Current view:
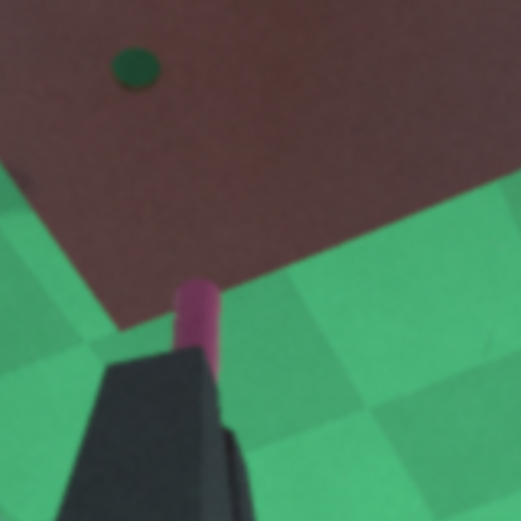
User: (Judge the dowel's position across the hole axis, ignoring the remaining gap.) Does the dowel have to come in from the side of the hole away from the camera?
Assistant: Yes
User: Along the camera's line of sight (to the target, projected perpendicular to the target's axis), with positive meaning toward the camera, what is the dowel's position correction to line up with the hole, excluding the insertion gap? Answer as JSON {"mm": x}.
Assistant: {"mm": 22.2}
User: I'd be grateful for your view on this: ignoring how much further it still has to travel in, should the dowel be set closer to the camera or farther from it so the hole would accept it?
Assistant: closer
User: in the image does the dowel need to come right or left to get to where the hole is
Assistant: left
